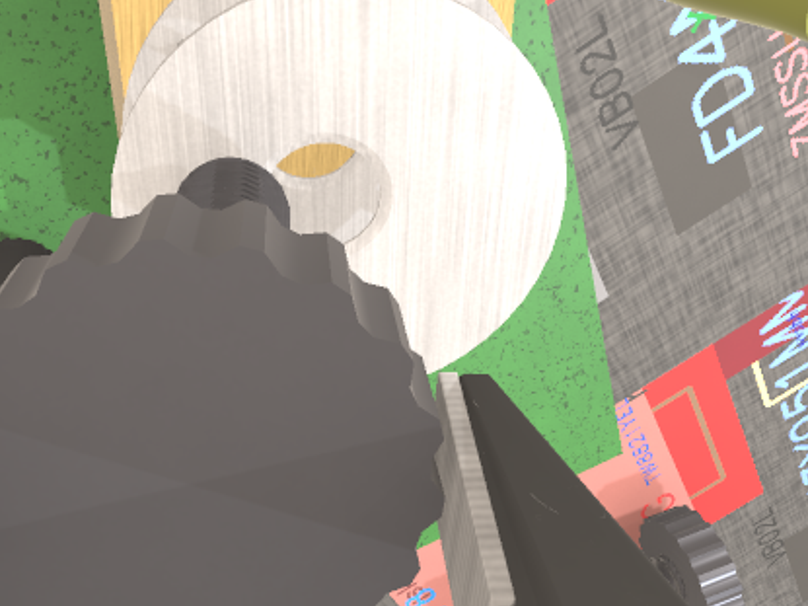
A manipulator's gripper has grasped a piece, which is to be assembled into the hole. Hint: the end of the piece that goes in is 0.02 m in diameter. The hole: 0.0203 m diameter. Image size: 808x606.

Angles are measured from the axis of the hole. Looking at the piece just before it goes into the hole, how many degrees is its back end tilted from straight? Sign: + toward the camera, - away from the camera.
+11°
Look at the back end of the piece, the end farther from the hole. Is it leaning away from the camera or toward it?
Toward it
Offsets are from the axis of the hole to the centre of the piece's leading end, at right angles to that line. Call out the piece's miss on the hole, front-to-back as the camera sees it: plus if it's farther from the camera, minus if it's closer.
-2.7 mm
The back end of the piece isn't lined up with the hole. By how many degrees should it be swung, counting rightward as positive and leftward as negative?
+2°
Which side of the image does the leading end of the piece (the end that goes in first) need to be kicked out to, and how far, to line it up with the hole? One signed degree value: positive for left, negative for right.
2°
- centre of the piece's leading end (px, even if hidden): [231, 213]
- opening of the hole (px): [323, 200]
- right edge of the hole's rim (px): [381, 193]
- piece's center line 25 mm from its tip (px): [223, 263]
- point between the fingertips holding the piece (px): [195, 424]
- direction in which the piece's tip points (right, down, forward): [-0.01, -0.47, 0.88]
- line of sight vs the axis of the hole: 27 degrees
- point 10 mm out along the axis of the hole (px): [328, 227]
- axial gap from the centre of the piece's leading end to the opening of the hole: 6.6 mm
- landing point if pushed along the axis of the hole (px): [230, 195]
